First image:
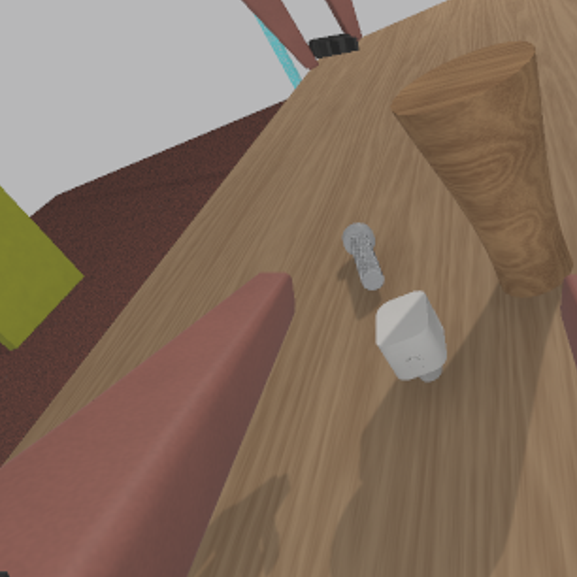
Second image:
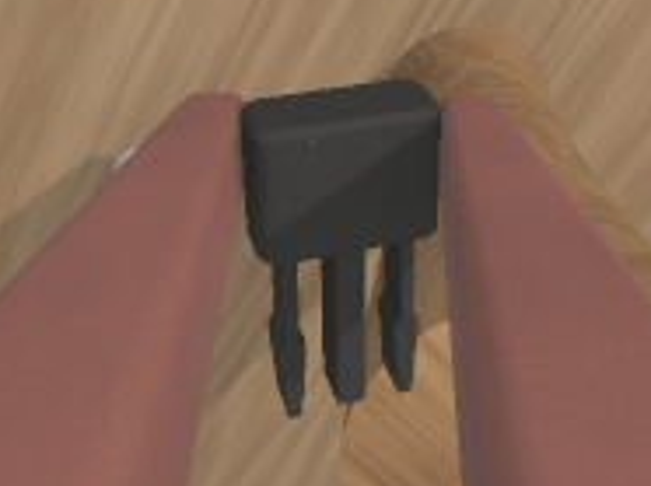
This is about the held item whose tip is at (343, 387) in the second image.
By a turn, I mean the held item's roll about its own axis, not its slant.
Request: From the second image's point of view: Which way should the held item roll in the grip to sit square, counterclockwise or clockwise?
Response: clockwise
